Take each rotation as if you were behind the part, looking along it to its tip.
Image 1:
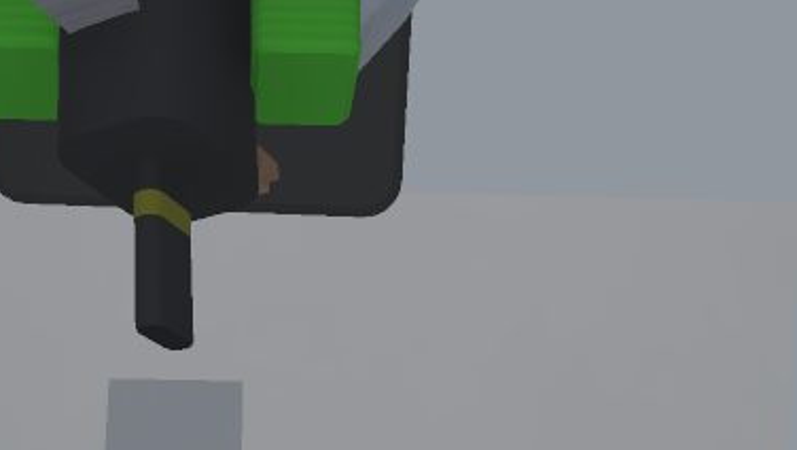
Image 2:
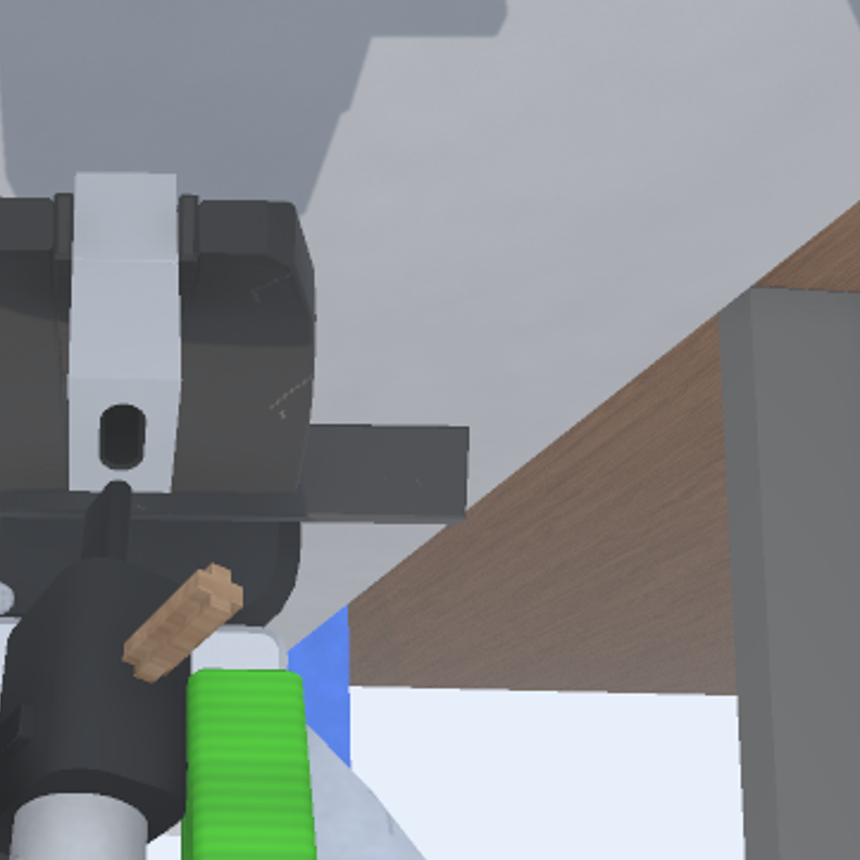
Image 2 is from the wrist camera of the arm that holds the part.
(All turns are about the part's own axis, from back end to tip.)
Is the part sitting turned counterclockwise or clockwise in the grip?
clockwise

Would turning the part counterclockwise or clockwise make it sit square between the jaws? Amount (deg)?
27.4° counterclockwise

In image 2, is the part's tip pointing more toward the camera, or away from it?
away
